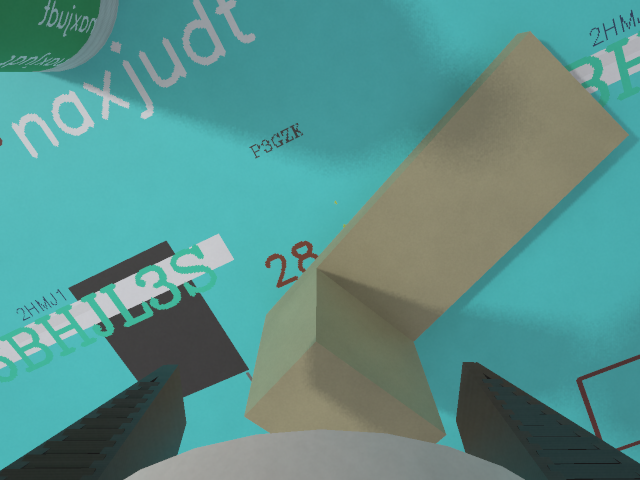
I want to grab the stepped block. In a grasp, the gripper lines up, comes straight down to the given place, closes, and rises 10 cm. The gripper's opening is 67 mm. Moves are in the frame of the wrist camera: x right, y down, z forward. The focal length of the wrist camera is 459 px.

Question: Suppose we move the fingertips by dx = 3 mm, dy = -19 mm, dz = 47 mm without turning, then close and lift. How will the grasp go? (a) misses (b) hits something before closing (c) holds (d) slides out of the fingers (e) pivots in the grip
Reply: d

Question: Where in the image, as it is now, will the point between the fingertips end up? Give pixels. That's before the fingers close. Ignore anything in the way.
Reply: [330, 293]

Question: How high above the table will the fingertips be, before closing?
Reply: 49 mm

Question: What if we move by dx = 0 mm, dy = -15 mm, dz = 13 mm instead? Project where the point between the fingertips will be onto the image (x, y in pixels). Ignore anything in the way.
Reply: [320, 323]

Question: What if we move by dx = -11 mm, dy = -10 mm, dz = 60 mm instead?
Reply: [290, 312]
